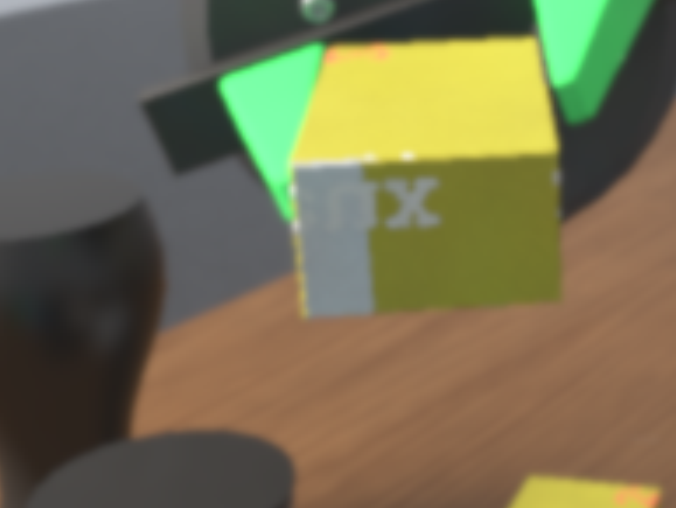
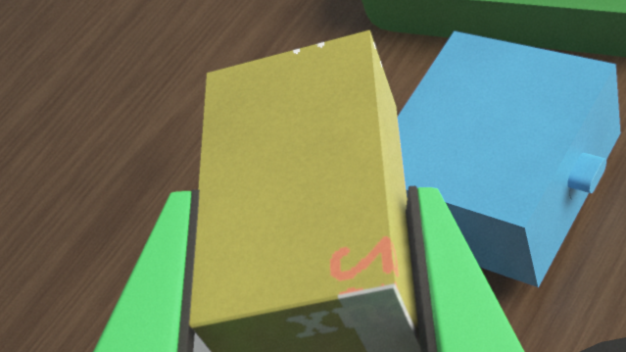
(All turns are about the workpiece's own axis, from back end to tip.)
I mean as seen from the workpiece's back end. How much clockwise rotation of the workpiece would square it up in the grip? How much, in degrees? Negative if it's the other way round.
18

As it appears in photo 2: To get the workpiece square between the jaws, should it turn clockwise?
yes

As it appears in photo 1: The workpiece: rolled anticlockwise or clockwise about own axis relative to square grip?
clockwise

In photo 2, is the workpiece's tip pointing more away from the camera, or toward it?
away

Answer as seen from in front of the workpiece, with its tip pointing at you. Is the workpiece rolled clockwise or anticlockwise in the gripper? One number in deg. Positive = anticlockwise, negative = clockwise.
-18
